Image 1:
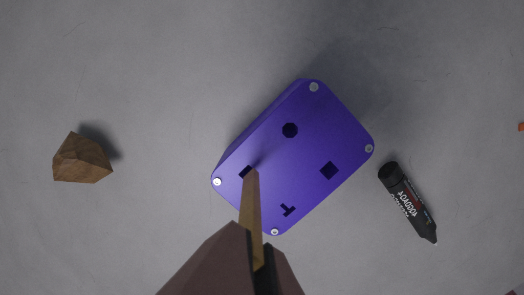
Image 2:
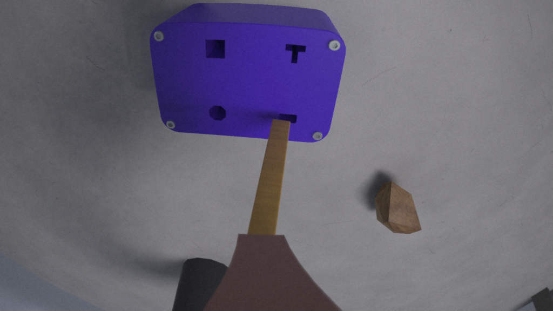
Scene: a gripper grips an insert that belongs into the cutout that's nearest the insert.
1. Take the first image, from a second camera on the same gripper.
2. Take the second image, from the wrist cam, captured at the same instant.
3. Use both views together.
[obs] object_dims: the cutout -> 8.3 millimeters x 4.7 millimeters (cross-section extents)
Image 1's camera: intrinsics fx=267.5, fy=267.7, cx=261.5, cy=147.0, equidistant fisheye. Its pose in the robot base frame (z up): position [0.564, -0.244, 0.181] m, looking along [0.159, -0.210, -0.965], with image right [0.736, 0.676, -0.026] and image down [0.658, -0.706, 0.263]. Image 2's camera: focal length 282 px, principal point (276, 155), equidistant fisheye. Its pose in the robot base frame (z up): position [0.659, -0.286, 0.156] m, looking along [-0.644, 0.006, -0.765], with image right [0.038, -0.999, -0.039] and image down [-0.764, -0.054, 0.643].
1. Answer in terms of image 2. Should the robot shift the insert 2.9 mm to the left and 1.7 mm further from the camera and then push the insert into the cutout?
No. That move goes the wrong way. Swing the insert's rear end 4 deg to the right, pivoting on its tip. Shift the insert 2.9 mm to the right and 1.7 mm further from the camera. Then slide it straight in.

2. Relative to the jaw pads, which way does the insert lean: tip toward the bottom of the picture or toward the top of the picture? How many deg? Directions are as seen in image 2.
up, 12 deg
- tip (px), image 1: (251, 175)
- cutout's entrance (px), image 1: (246, 172)
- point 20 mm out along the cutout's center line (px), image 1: (242, 187)
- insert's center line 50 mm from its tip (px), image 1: (249, 222)
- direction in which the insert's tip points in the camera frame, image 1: [-0.03, -0.22, 0.98]
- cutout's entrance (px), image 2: (287, 118)
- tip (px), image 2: (281, 124)
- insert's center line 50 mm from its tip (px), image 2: (264, 215)
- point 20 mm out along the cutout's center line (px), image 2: (287, 145)
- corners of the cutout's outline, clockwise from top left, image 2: (279, 113), (297, 115), (296, 123), (278, 121)
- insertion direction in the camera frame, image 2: [0.04, -0.64, 0.76]
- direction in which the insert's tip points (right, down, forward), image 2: [0.11, -0.63, 0.77]
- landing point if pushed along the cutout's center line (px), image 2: (281, 115)
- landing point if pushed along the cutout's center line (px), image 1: (252, 170)

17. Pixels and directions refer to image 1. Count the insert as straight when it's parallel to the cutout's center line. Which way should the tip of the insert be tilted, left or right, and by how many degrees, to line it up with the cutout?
Right, 2 degrees

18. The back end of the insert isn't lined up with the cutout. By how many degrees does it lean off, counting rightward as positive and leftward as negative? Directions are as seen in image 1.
+2°
